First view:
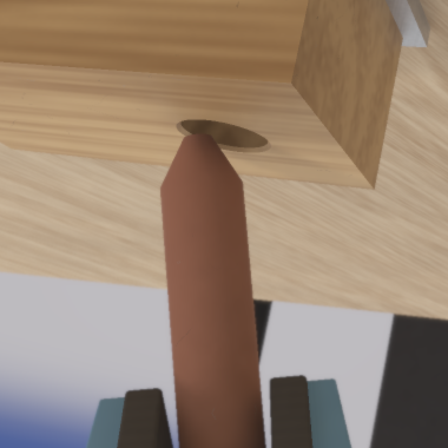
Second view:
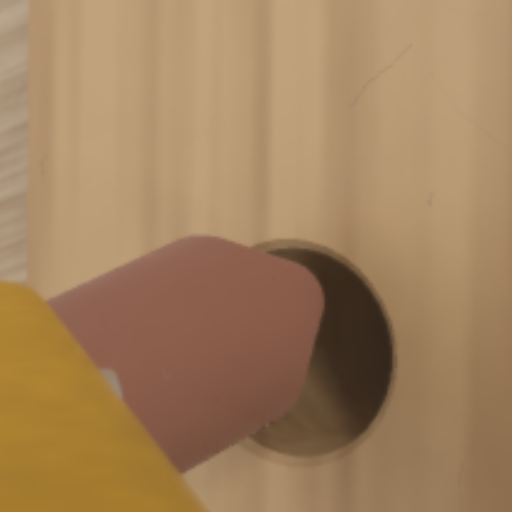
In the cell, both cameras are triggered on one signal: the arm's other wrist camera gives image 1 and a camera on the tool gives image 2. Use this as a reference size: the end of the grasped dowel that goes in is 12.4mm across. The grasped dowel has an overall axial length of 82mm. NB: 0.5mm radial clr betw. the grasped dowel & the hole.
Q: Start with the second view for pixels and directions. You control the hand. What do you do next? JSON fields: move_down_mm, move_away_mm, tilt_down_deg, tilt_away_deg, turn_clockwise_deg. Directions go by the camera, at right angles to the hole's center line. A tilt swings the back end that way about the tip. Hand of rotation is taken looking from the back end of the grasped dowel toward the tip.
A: {"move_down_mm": 3.6, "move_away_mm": 1.4, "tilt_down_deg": -14, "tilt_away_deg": -10, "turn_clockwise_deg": 0}
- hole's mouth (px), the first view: (223, 136)
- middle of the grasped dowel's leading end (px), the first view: (197, 137)
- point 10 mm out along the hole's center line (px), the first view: (209, 200)
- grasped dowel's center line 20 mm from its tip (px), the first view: (208, 269)
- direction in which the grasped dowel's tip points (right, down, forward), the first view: [-0.09, -0.98, 0.19]
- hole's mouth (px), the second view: (290, 353)
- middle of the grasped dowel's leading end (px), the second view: (295, 294)
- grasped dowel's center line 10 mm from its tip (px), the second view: (194, 345)
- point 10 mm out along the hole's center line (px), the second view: (204, 365)
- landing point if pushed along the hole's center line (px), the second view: (301, 293)
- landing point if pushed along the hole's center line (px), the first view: (198, 132)
